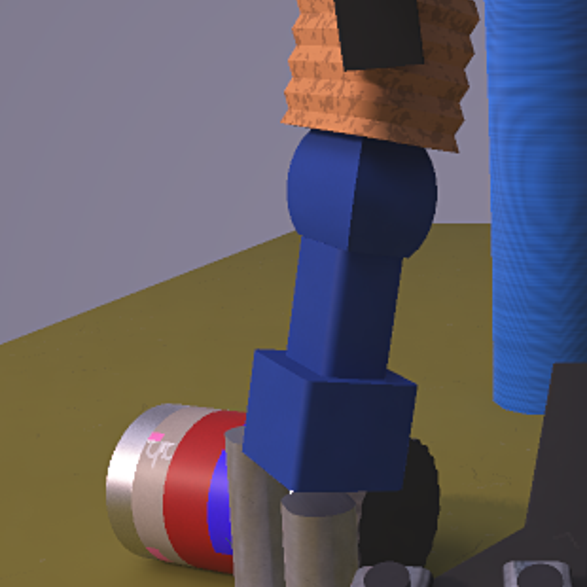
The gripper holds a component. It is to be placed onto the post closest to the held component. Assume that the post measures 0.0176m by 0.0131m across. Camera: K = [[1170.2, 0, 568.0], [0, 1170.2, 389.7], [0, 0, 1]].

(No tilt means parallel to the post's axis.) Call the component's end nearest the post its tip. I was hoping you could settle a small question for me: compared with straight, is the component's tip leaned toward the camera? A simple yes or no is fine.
Yes
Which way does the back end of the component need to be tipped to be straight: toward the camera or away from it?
The back end needs to be tipped toward the camera.
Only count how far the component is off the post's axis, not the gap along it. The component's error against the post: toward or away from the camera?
Away
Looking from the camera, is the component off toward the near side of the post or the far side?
Far side
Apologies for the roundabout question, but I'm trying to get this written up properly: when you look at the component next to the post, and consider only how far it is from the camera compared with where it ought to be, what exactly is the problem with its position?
It's too far from the camera
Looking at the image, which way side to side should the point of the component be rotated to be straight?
Right
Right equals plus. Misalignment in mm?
0.8 mm
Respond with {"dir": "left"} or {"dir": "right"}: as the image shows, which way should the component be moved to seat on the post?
{"dir": "left"}
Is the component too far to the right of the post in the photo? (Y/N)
Y
